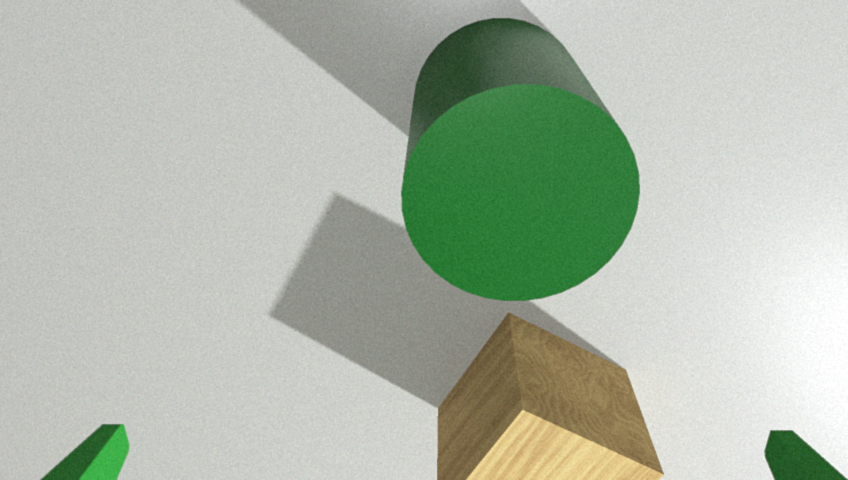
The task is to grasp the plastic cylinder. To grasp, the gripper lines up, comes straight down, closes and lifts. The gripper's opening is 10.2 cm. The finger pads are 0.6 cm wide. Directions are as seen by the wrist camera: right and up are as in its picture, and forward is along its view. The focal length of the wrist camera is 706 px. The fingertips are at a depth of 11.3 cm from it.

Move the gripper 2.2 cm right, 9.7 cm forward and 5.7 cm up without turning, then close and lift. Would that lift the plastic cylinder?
Yes.
